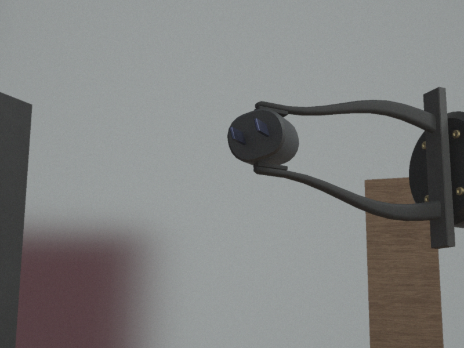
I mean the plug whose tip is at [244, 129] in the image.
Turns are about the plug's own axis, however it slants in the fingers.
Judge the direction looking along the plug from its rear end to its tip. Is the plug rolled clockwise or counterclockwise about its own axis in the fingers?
Clockwise
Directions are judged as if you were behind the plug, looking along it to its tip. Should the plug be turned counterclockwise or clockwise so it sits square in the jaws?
Counterclockwise
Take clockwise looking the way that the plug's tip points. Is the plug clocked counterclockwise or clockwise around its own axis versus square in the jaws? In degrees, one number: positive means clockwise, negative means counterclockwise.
14.1
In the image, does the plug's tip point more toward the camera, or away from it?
Toward
